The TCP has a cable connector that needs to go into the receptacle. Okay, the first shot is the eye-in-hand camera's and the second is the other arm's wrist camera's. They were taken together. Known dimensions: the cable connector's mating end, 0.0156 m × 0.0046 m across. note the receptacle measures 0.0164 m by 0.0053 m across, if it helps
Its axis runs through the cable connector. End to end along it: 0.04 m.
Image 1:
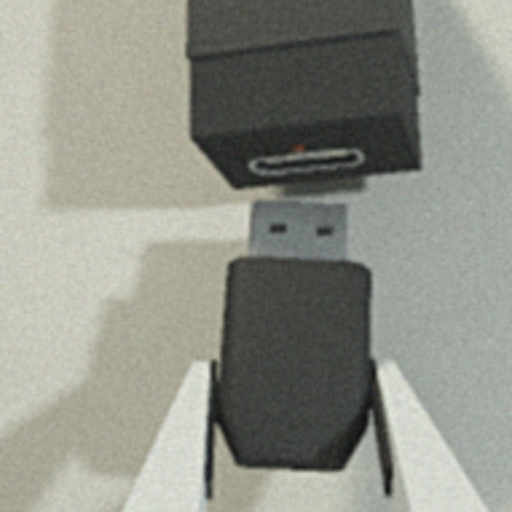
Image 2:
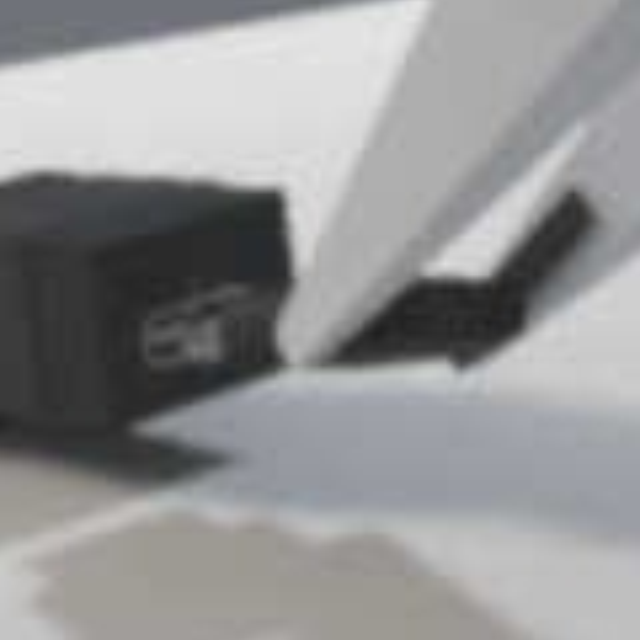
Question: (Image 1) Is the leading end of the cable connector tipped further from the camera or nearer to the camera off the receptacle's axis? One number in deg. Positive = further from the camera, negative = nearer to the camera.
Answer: 10
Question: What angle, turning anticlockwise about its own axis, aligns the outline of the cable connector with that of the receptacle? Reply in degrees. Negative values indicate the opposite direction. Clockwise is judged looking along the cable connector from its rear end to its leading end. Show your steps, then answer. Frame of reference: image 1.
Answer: Across its leading end, its midline runs from [250, 205] to [353, 211]
Matched to the receptacle, that would run from [252, 212] to [352, 204]
So it's rolled about 15° clockwise
Answer: 15
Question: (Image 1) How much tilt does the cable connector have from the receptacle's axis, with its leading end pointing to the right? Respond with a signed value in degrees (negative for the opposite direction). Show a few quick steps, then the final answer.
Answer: Leading end at [301, 208]
30 mm back along its center line: [293, 395]
If it were straight, that would be at [306, 405]
The difference has a component of 12.3 px to the left
At about 7.06 px/mm, that's 12.3 / 7.06 = 1.7 mm
Its rear end leans asin(1.7 / 30) = 3° that way, so its leading end points to the right
Answer: 3
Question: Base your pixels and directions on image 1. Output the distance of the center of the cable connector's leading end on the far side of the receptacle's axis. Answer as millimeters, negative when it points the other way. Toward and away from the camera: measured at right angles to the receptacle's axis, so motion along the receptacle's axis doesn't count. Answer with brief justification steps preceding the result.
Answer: Image 1: leading end at [301, 208], receptacle at [306, 161]
Image 2: leading end at [233, 342], receptacle at [199, 326]
Let g be the gap along the axis, d the offset away from image 1's camera, and s the offset to the right in image 1
s ≈ -0.9 mm
In image 1 it looks 7.0 mm out along the axis: 0.93 g + 0.38 d = 7.0
In image 2 it looks 1.4 mm across the axis (down is positive): 0.99 d - 0.13 s = 1.4
Solving: g = 7.0 mm, d = 1.3 mm
Answer: 1.3
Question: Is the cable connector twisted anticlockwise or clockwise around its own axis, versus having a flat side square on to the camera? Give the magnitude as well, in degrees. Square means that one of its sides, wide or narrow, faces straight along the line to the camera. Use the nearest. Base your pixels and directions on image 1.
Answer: Clockwise, 1°
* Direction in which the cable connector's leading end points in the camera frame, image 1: [0.06, -0.89, 0.45]
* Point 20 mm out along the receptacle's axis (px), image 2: [316, 341]
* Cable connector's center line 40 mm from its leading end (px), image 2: [474, 308]
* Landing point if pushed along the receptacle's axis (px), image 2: [193, 337]
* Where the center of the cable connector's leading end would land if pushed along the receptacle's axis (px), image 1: [300, 165]
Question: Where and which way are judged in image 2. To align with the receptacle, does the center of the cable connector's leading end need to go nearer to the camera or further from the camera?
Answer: Further
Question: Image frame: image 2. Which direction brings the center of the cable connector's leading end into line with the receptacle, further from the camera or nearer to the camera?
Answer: Further
